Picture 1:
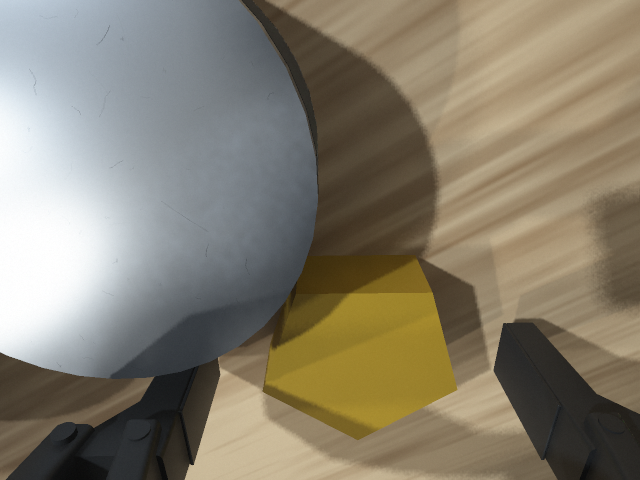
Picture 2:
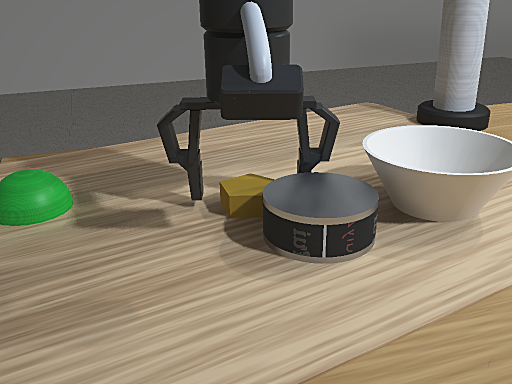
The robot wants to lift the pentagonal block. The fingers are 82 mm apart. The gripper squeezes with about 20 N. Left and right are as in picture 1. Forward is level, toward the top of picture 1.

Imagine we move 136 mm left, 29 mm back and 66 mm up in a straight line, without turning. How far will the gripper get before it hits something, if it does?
About 18 mm
